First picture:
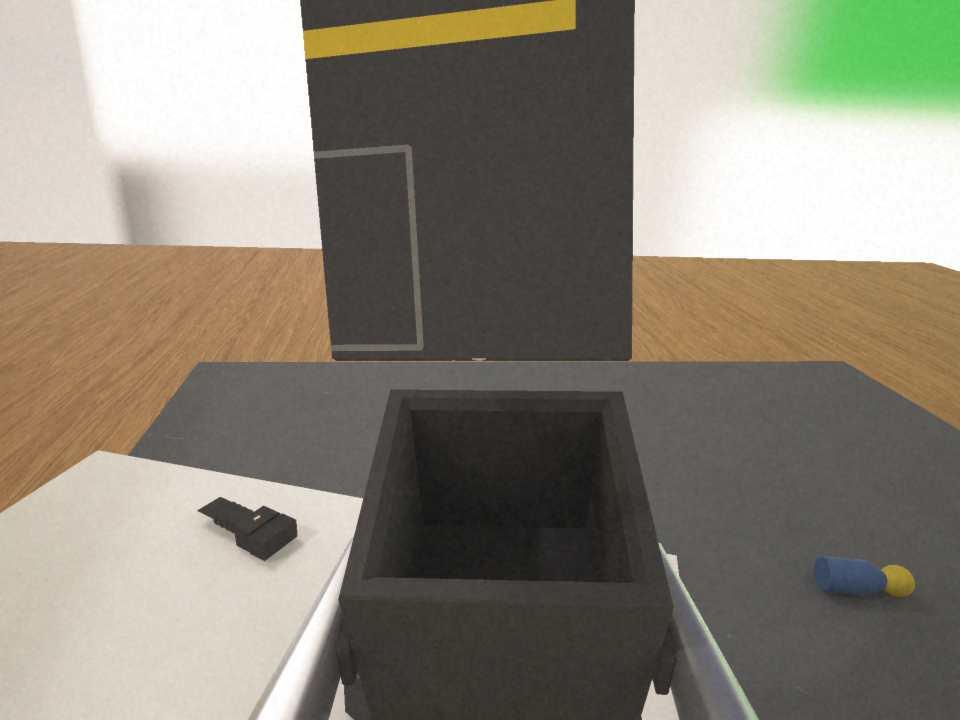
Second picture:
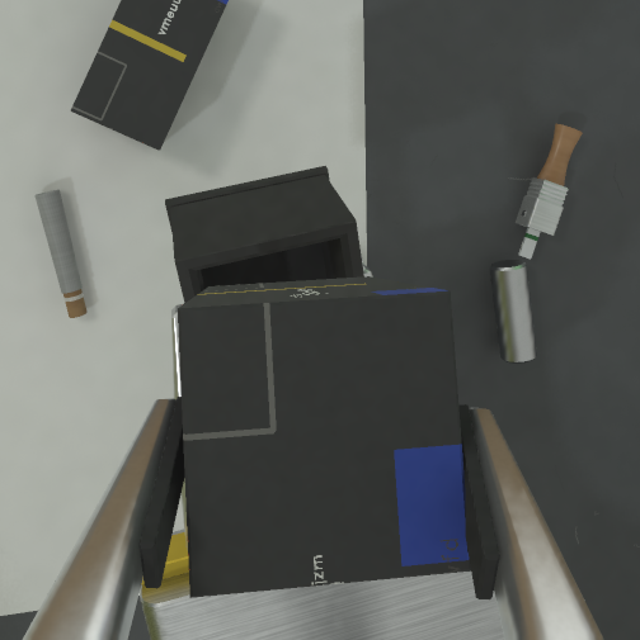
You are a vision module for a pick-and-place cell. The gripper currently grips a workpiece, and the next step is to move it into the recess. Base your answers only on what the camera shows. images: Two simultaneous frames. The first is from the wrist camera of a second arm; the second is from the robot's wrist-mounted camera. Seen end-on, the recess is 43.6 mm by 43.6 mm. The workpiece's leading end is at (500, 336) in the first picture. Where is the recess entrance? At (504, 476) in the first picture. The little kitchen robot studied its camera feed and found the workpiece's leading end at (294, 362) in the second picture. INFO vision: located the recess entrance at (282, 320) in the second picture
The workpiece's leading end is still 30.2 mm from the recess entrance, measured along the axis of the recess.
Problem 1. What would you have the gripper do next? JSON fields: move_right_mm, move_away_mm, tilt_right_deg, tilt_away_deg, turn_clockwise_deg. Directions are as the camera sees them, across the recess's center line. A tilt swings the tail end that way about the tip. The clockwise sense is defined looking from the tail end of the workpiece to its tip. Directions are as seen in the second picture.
{"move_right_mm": 0.5, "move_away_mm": 4.5, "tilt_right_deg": 0, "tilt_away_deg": 25, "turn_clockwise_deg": -9}
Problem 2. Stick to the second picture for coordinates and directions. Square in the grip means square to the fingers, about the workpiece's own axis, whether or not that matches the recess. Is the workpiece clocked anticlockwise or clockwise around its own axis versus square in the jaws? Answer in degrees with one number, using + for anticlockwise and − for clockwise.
5
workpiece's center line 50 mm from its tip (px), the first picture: (489, 23)
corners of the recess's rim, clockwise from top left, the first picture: (409, 403), (602, 405), (635, 576), (375, 570)
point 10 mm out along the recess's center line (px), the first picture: (505, 439)
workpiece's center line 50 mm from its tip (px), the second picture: (307, 396)
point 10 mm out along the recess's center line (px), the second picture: (287, 337)
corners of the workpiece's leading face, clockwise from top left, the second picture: (210, 288), (367, 278), (377, 436), (218, 449)
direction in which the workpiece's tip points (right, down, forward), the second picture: [-0.08, 0.09, 0.99]
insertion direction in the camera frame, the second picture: [-0.20, -0.32, 0.93]
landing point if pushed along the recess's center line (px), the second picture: (276, 308)
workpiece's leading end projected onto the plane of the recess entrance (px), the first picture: (500, 460)
